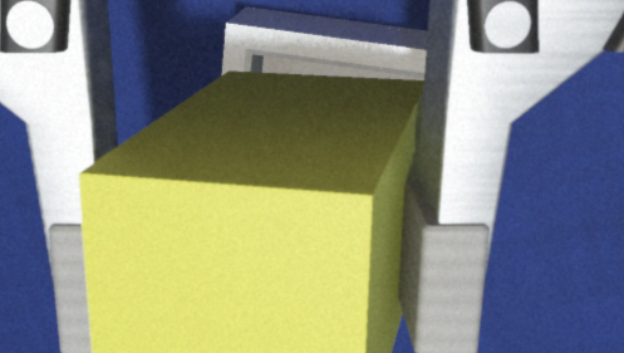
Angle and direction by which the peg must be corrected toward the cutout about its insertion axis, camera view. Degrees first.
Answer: 6° clockwise
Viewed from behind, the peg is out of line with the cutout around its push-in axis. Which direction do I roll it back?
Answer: Clockwise
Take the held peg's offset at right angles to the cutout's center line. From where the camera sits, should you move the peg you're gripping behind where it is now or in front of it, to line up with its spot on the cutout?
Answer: Behind
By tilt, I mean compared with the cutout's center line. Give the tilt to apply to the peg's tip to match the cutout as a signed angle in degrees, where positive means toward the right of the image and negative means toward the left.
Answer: -5°
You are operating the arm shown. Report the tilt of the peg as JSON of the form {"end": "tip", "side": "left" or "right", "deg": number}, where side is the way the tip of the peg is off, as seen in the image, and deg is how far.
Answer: {"end": "tip", "side": "right", "deg": 5}
